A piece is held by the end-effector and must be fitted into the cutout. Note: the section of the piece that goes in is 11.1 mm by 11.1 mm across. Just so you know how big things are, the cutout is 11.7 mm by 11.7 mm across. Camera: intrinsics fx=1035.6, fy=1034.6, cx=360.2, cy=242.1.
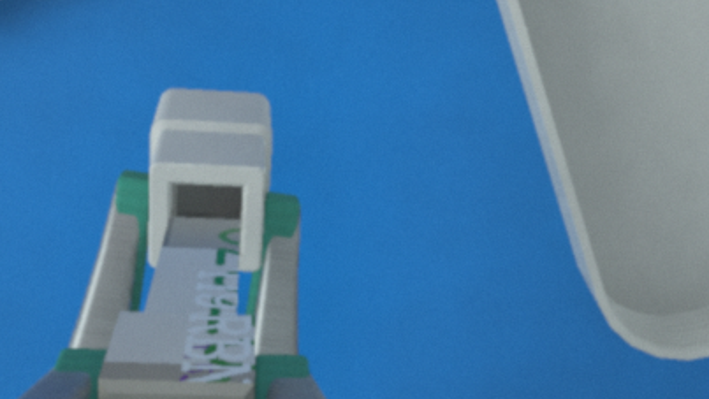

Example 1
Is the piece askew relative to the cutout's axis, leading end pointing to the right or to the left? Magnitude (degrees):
0.9° right

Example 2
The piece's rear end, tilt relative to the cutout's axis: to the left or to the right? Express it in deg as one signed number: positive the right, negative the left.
-0.9

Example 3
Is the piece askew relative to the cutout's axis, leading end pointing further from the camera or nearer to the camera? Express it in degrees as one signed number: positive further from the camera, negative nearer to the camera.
3.6

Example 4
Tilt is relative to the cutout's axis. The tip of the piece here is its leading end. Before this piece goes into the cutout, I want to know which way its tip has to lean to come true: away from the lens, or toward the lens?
Toward the lens

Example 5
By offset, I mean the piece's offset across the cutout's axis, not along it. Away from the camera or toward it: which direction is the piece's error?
Away from the camera.

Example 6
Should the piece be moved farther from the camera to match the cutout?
No

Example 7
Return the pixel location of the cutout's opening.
(206, 219)

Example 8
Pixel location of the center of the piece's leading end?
(204, 250)

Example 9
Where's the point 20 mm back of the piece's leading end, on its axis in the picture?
(197, 298)

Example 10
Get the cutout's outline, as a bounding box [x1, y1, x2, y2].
[170, 184, 243, 252]

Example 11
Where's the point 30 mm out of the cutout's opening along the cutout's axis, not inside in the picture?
(198, 297)

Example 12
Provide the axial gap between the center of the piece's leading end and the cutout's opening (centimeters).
0.94

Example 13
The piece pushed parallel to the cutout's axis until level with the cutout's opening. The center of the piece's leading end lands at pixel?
(206, 228)

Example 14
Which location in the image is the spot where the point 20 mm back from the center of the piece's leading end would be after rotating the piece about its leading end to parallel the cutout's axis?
(198, 306)
